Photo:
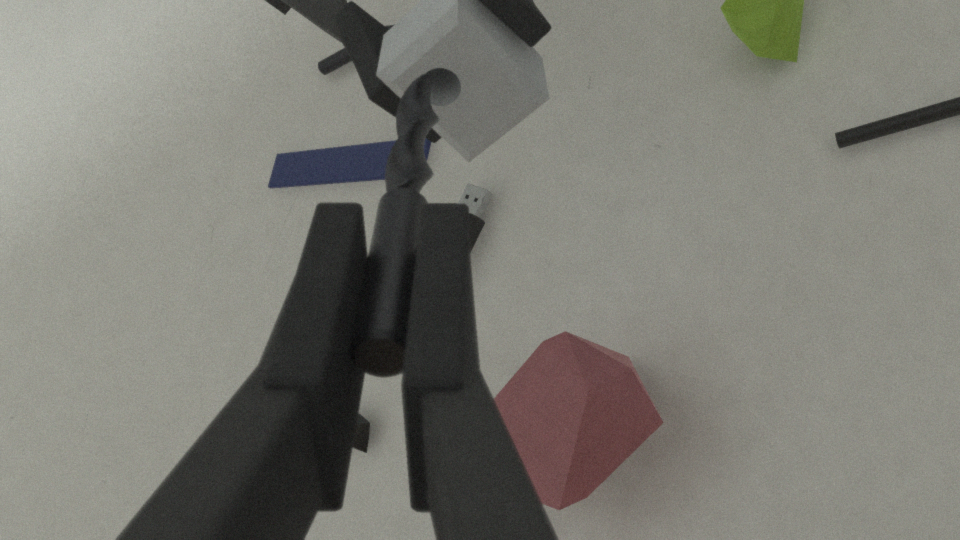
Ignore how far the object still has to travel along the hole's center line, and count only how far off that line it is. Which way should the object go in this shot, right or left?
It should go right.

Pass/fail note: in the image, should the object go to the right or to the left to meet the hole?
To the right

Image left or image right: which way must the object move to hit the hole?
Image right

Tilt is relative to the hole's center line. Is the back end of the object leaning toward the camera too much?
Yes

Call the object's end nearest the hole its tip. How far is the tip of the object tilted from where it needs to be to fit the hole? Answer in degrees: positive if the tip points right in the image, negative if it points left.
+2°

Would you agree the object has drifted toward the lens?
Yes
